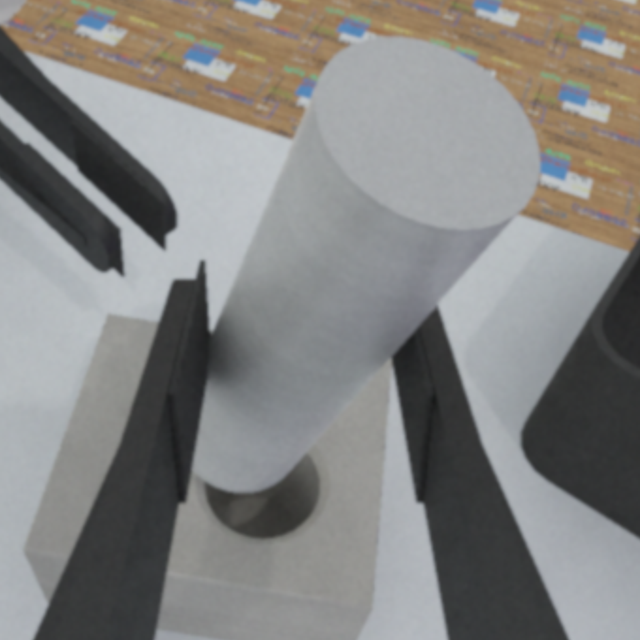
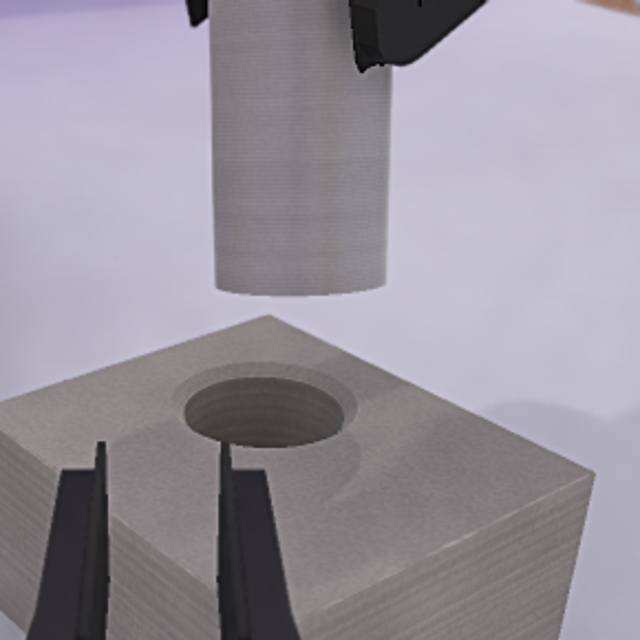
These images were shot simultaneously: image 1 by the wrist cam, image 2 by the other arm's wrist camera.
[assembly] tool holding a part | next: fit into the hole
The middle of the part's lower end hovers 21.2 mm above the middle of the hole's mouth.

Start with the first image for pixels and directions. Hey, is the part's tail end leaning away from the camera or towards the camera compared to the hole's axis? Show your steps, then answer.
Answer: Leading end at x=240, y=430
50 mm back along its center line: x=316, y=308
If it were straight, that would be at x=251, y=258
The difference has a component of 37.0 px towards the camera
At about 5.32 px/mm, that's 37.0 / 5.32 = 7.0 mm
Its tail end leans asin(7.0 / 50) = 8° that way, so its leading end points away from the camera
=> Towards
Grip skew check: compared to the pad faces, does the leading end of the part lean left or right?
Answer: Left
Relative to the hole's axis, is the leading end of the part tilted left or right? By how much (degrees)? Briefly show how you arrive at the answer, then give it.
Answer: Leading end at x=240, y=430
50 mm back along its center line: x=316, y=308
If it were straight, that would be at x=251, y=258
The difference has a component of 69.3 px right
At about 6.95 px/mm, that's 69.3 / 6.95 = 10.0 mm
Its tail end leans asin(10.0 / 50) = 12° that way, so its leading end points left
=> 12 deg left
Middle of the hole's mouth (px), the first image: x=263, y=479
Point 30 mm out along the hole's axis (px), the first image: x=272, y=406
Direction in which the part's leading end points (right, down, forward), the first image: [-0.28, 0.46, 0.84]
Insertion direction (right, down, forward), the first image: [-0.09, 0.61, 0.79]
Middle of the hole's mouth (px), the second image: x=264, y=402
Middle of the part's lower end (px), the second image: x=300, y=283
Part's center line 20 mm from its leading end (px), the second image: x=300, y=137
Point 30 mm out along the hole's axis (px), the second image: x=272, y=214
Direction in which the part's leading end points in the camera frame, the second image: [0.04, 0.94, 0.34]
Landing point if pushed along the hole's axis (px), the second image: x=292, y=413
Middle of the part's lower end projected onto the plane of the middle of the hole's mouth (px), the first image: x=237, y=479
